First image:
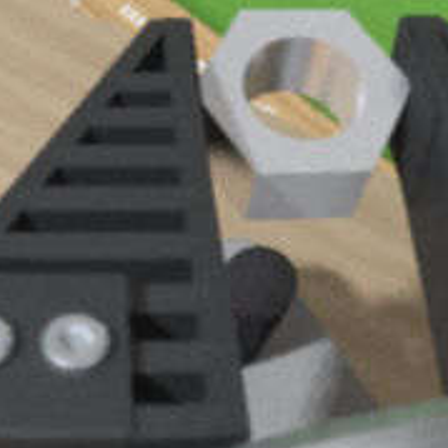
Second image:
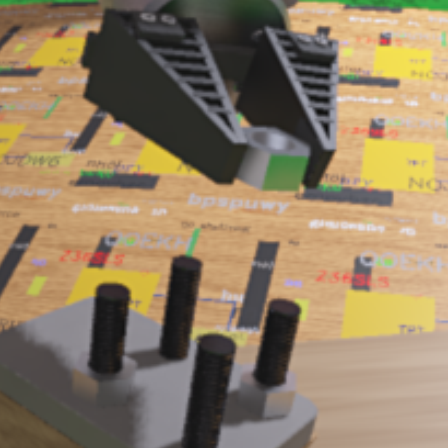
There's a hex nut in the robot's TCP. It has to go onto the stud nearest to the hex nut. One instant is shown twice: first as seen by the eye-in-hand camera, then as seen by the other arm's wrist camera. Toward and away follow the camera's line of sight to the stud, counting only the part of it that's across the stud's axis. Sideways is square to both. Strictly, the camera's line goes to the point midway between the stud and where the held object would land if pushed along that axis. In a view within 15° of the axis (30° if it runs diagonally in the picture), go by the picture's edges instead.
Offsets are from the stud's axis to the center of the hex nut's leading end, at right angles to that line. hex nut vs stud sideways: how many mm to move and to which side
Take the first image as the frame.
5 mm, right
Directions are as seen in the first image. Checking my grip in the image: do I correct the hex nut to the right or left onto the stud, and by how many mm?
Right, 5 mm
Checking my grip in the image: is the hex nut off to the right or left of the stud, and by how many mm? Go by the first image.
Left, 5 mm
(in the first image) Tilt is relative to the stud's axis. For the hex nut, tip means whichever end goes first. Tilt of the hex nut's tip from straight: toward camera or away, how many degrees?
Toward, 5°
